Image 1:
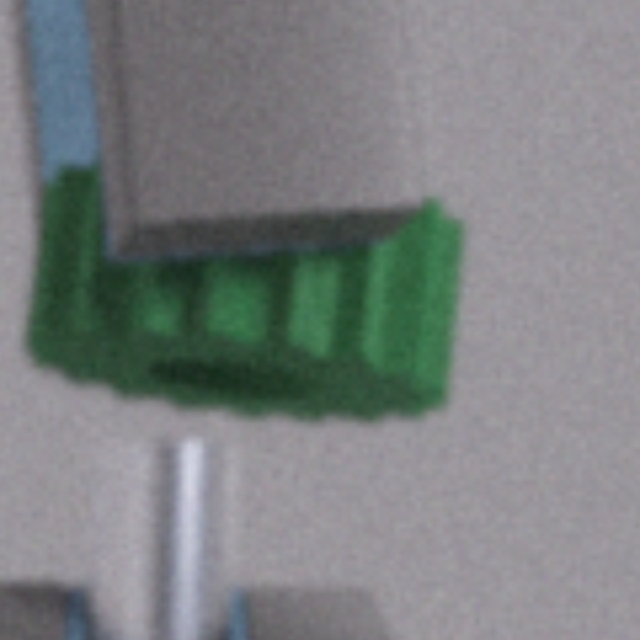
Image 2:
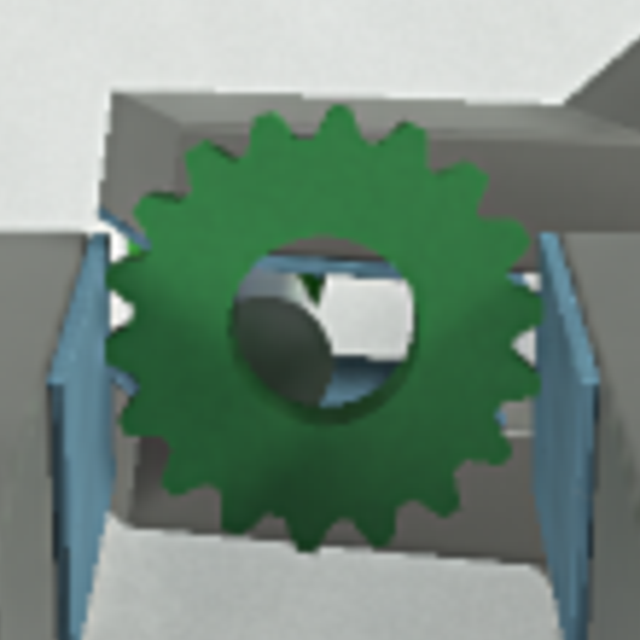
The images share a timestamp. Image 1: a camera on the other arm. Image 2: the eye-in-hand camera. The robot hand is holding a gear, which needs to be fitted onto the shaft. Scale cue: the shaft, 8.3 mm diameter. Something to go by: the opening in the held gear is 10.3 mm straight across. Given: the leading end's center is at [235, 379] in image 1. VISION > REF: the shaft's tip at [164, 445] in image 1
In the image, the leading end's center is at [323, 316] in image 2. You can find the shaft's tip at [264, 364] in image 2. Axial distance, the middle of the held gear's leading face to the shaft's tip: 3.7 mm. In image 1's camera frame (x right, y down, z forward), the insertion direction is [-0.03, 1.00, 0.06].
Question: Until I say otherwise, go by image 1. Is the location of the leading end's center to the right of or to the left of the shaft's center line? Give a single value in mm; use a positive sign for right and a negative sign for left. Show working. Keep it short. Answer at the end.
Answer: Leading end at [235, 379], shaft at [164, 445]
Gap along the axis ≈ 3.7 mm
Pushed straight on, it lands at [233, 444]
Its miss has a component of 69.2 px right
Scale that way ≈ 17.53 px/mm
Offset = 69.2 / 17.53 = 3.9 mm
Answer: 3.9
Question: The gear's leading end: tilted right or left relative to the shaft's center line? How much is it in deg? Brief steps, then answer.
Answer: Leading end at [235, 379]
10 mm back along its center line: [255, 210]
If it were straight, that would be at [241, 205]
The difference has a component of 14.9 px right
At about 17.53 px/mm, that's 14.9 / 17.53 = 0.8 mm
Its back end leans asin(0.8 / 10) = 5° that way, so its leading end points left
Answer: 5 deg left
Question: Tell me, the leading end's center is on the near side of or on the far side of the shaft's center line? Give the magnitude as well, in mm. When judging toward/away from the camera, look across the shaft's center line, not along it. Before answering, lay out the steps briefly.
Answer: Image 1: leading end at [235, 379], shaft at [164, 445]
Image 2: leading end at [323, 316], shaft at [264, 364]
Let g be the gap along the axis, d the offset away from image 1's camera, and s the offset to the right in image 1
s ≈ 3.9 mm
In image 1 it looks 3.8 mm out along the axis: 1.0 g - 0.06 d = 3.8
In image 2 it looks 4.1 mm across the axis (right is positive): -0.88 d + 0.47 s = 4.1
Solving: g = 3.6 mm, d = -2.6 mm
Answer: 2.6 mm to the near side
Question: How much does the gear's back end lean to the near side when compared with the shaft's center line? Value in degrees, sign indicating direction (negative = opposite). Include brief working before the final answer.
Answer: Leading end at [235, 379]
10 mm back along its center line: [255, 210]
If it were straight, that would be at [241, 205]
The difference has a component of 2.9 px to the far side
At about 2.73 px/mm, that's 2.9 / 2.73 = 1.1 mm
Its back end leans asin(1.1 / 10) = 6° that way, so its leading end points to the near side
Answer: -6
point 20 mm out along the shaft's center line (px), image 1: [175, 104]
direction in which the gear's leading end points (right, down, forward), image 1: [-0.12, 0.99, -0.04]
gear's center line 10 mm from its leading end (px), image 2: [323, 331]
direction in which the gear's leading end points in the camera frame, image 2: [0.03, -0.11, 0.99]
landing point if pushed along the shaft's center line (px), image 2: [317, 305]
